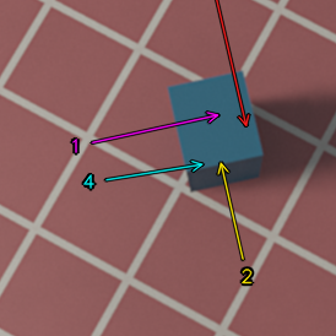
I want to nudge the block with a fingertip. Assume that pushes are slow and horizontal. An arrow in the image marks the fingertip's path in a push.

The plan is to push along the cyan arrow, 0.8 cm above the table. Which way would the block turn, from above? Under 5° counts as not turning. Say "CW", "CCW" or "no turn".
CCW
